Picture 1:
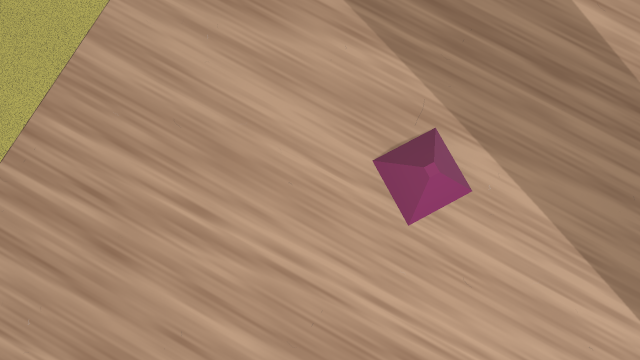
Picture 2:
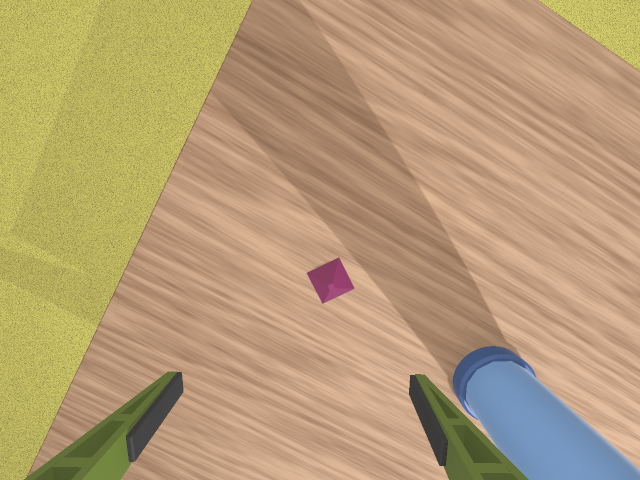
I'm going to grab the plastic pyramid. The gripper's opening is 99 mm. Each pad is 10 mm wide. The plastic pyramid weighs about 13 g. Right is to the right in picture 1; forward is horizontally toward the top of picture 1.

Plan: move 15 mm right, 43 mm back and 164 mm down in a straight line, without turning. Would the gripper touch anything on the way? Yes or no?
No
